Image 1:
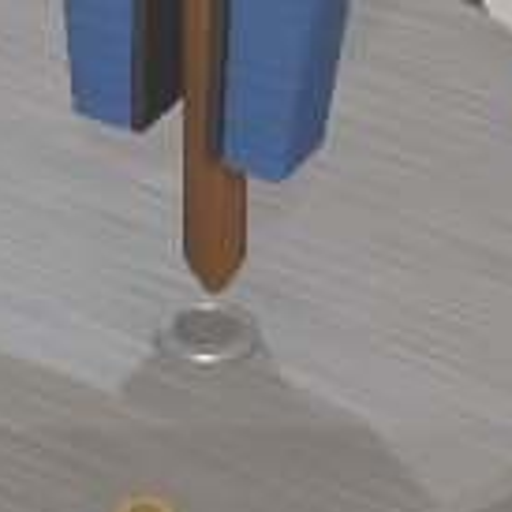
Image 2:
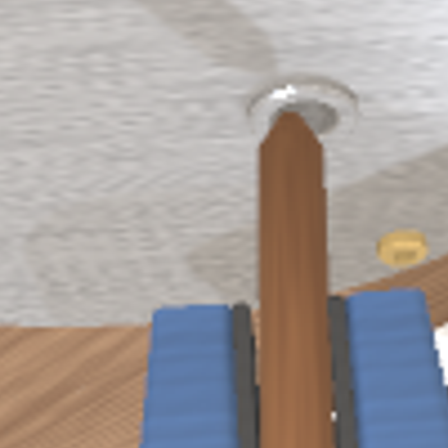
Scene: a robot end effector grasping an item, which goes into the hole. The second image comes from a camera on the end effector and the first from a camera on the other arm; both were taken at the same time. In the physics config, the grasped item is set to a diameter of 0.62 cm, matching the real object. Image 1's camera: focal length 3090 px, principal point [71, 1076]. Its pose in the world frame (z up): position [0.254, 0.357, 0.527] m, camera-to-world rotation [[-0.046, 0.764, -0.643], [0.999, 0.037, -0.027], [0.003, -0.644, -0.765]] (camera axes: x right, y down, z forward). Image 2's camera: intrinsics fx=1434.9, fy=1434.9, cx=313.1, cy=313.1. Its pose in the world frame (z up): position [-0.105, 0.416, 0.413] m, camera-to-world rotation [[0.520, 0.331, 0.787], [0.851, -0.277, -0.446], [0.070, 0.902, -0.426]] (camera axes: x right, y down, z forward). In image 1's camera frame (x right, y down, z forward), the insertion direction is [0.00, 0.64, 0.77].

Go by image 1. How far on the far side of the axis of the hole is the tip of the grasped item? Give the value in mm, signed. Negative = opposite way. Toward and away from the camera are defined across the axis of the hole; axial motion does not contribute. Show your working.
Image 1: tip at [214, 287], hole at [206, 325]
Image 2: tip at [290, 117], hole at [304, 121]
Let g be the gap along the axis, d the offset away from image 1's camera, and s the offset to the right in image 1
s ≈ 0.7 mm
In image 1 it looks 3.8 mm out along the axis: 0.81 g + 0.59 d = 3.8
In image 2 it looks -0.5 mm out along the axis: 0.84 g - 0.48 d - 0.26 s = -0.5
Solving: g = 1.9 mm, d = 3.9 mm
=> +3.9
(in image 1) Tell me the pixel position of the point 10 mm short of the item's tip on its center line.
[215, 200]
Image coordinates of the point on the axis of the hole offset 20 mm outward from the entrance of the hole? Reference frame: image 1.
[214, 151]
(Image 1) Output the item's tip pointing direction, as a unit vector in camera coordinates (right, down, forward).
[0.03, 0.66, 0.75]
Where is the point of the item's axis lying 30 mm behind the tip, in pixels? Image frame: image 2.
[297, 420]
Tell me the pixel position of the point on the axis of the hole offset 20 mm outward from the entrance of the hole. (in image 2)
[319, 310]
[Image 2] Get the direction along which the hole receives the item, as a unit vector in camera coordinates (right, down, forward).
[-0.07, -0.90, 0.43]
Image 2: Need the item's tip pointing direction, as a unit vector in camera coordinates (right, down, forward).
[-0.03, -0.90, 0.43]
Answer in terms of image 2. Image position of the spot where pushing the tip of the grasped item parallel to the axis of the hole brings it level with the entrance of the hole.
[288, 100]
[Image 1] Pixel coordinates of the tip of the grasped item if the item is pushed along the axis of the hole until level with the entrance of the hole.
[214, 302]
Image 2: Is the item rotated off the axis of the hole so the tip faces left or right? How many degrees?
right, 2 degrees
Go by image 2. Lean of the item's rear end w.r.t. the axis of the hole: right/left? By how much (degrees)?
left, 2 degrees
